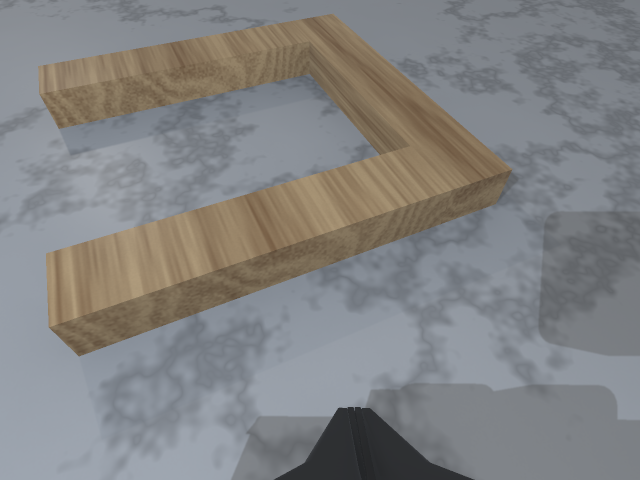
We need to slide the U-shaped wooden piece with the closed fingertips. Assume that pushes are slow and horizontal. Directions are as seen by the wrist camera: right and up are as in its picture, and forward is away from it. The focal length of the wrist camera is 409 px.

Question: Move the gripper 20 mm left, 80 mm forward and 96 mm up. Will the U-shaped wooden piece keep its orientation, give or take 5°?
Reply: Yes
